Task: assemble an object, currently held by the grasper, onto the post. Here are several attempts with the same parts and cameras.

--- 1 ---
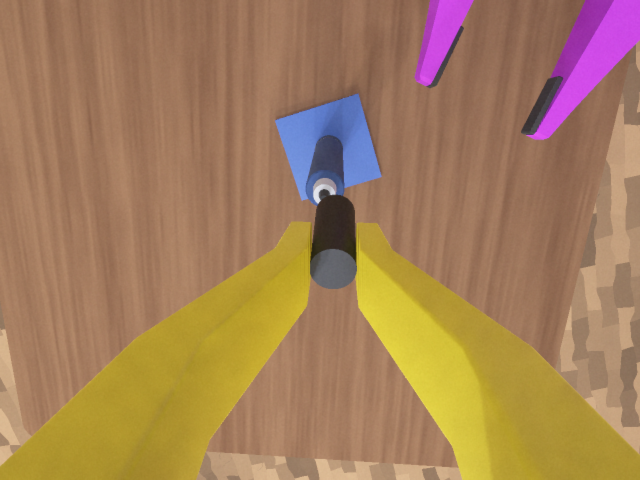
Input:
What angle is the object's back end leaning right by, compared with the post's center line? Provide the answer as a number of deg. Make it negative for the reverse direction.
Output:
0
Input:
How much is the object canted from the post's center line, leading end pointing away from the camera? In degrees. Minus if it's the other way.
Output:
-9
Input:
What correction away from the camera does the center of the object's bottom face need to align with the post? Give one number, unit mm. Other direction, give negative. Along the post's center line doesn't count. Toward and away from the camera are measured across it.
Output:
0

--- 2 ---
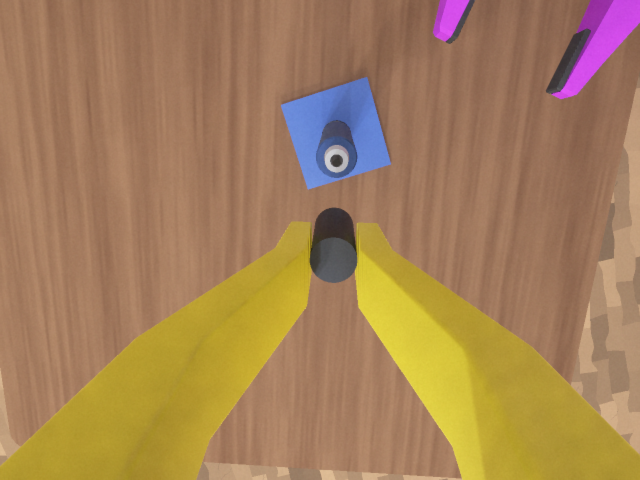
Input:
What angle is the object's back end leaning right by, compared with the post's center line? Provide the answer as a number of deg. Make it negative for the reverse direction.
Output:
0
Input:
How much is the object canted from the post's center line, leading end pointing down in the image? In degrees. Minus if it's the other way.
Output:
0
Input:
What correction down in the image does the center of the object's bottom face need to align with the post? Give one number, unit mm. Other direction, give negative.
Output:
-23

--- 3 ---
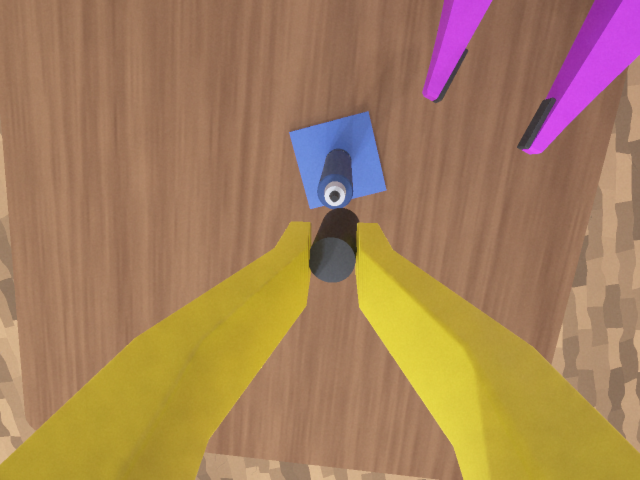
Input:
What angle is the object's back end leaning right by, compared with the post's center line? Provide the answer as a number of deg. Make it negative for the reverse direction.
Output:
-4
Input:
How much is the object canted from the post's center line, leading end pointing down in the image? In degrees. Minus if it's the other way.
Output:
0
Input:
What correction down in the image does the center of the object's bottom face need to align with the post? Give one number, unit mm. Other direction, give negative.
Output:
-3

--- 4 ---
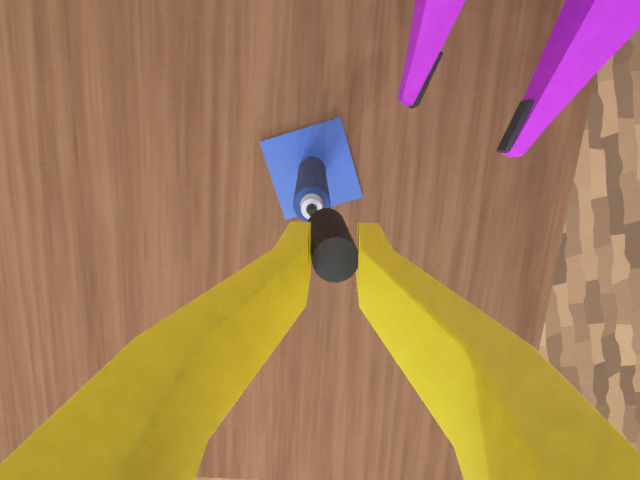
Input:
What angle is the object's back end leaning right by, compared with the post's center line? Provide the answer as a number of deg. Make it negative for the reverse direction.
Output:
3
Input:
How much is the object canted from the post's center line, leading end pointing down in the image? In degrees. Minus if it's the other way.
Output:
0
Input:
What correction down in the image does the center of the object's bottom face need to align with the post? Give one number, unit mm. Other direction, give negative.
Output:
0

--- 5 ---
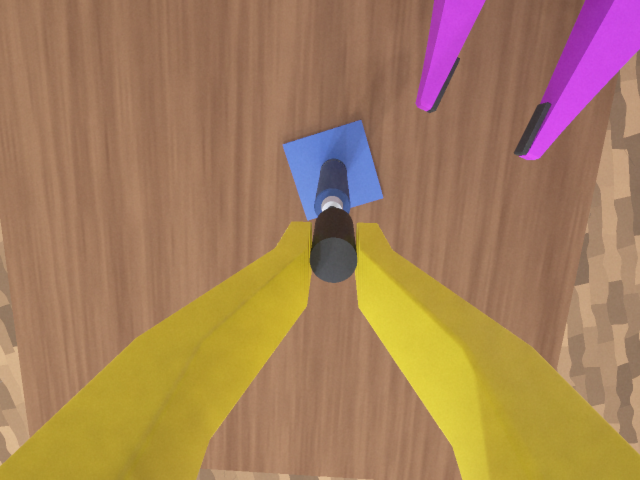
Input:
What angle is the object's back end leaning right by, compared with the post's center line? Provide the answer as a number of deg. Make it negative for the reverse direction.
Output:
0
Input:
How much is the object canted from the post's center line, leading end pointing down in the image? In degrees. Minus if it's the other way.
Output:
0
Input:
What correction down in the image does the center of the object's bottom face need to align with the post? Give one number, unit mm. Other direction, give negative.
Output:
3

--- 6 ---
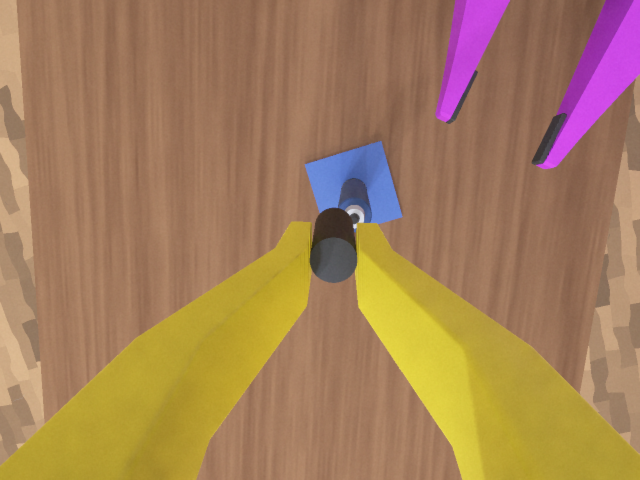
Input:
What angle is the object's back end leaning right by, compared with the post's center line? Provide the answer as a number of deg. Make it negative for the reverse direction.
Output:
2
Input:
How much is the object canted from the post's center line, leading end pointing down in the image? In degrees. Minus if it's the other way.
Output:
-5
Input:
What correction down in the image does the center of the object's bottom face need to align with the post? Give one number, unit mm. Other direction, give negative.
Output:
4

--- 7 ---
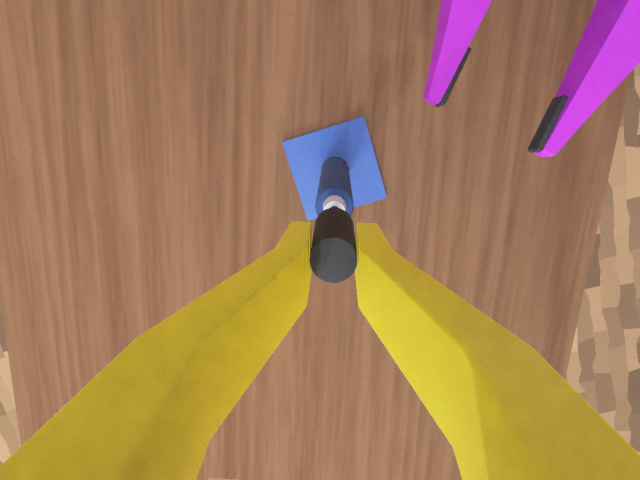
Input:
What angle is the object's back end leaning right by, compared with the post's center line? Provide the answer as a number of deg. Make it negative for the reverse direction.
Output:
0
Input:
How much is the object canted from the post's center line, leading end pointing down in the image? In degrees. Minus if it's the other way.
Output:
0
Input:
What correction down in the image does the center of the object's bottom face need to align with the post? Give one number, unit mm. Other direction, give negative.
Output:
0

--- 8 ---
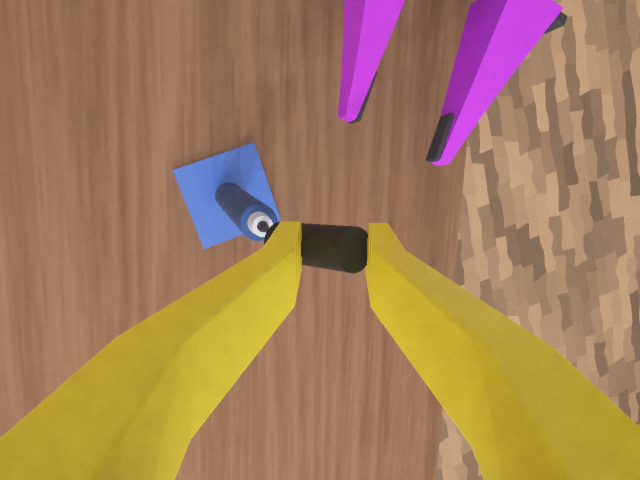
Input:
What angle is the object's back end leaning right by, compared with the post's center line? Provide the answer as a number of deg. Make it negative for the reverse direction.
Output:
22
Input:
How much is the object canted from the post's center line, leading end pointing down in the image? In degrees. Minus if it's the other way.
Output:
6
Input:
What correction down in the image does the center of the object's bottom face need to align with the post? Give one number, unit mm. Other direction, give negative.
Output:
0
